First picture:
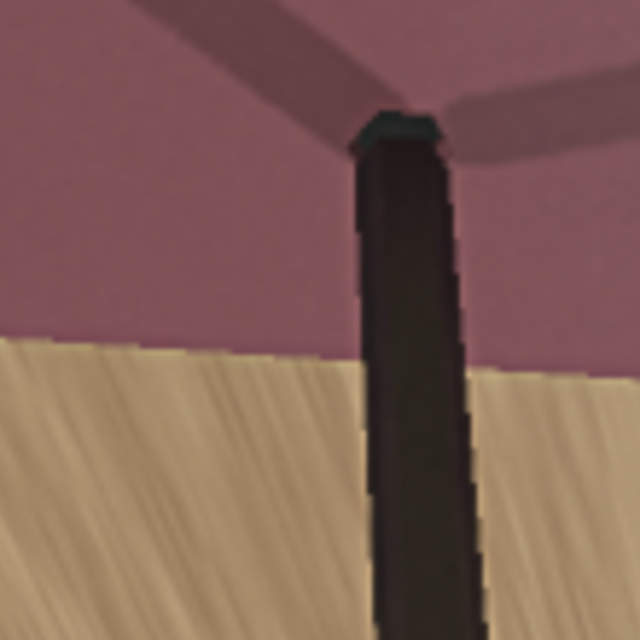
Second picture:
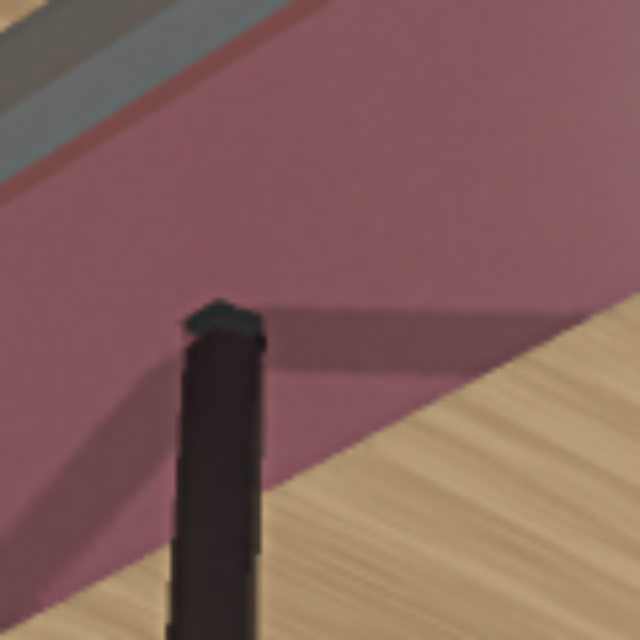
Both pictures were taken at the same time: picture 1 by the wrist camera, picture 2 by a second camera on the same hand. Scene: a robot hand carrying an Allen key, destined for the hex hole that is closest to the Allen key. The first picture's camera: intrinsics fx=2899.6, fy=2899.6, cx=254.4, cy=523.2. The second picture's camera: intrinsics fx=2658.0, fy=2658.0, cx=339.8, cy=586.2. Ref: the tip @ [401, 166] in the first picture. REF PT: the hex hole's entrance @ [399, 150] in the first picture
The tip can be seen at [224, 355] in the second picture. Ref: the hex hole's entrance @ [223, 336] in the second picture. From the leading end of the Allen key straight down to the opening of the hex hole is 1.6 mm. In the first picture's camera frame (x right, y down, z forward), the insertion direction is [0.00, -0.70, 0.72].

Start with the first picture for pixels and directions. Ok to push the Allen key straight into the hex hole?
Not yet. Twist the Allen key 5° clockwise, as seen from its tail end. Then push it straight in.
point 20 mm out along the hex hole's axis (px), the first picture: [415, 401]
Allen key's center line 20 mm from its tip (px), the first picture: [417, 421]
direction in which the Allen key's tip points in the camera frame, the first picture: [0.00, -0.70, 0.72]
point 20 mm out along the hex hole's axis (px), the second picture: [213, 568]
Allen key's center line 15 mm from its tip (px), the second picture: [217, 527]
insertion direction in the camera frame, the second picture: [0.00, -0.70, 0.72]
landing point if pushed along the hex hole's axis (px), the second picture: [225, 338]
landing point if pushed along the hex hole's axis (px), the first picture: [400, 147]
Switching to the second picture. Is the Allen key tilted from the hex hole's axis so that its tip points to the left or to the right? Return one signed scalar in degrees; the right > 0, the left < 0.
0
